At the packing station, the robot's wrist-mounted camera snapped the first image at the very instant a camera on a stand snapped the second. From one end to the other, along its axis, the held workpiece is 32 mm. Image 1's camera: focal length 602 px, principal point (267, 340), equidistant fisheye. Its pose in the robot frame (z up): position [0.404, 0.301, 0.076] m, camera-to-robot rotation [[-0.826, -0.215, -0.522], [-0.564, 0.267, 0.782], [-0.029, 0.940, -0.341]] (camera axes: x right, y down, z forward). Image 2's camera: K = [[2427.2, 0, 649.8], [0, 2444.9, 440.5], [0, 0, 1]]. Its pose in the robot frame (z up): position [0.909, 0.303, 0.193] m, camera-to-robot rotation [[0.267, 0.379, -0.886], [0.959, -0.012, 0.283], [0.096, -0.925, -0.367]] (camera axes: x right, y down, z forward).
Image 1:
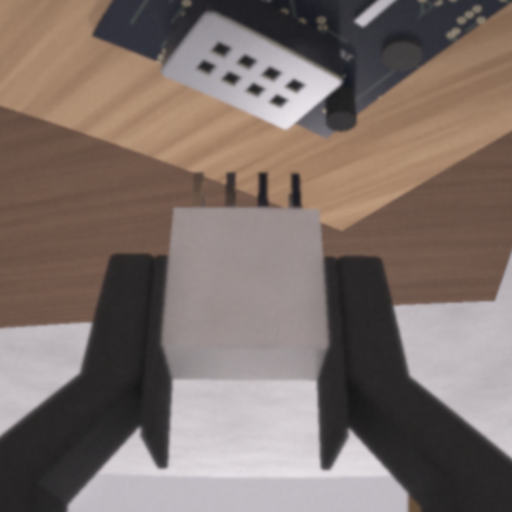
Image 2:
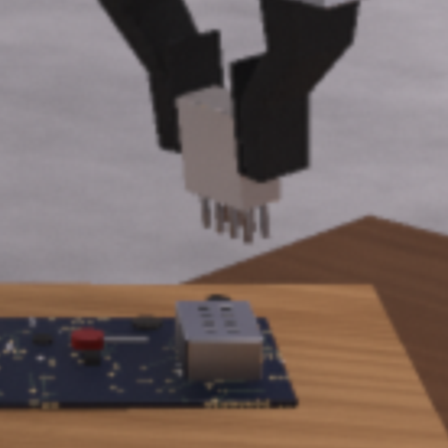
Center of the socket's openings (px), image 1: (251, 76)
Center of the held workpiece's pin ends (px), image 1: (246, 185)
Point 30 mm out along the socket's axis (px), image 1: (242, 220)
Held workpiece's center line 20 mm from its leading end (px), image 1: (245, 290)
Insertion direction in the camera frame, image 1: [0.03, -0.94, 0.34]
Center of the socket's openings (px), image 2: (218, 319)
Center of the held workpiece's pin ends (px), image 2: (236, 232)
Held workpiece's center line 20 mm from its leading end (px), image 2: (229, 149)
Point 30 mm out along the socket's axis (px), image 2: (222, 196)
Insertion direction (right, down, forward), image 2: [-0.10, 0.93, 0.37]
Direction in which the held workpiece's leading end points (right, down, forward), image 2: [0.01, 0.90, 0.43]
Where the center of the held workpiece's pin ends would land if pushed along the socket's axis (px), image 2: (233, 315)
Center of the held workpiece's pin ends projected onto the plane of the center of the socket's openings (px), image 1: (252, 94)

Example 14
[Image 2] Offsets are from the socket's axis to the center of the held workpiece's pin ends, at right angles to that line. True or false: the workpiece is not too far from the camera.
False

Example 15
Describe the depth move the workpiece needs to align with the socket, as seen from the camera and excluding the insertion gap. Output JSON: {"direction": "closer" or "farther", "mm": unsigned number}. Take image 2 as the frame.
{"direction": "closer", "mm": 3.1}

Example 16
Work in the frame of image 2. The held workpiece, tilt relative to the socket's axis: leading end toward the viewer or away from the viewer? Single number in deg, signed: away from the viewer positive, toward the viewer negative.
3

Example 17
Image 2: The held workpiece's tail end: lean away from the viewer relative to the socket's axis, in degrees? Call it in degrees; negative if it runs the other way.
-3

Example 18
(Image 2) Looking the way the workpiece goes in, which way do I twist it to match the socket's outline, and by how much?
Clockwise, 32°

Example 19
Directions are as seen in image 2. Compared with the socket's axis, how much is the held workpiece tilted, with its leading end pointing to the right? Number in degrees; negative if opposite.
6

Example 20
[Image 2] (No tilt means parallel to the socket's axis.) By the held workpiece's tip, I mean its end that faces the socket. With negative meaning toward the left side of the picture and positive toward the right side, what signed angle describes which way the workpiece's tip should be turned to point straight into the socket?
-6°

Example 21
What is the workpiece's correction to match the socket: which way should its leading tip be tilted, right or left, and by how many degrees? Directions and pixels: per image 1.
Right, 2 degrees

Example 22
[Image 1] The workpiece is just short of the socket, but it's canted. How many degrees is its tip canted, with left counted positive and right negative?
+2°
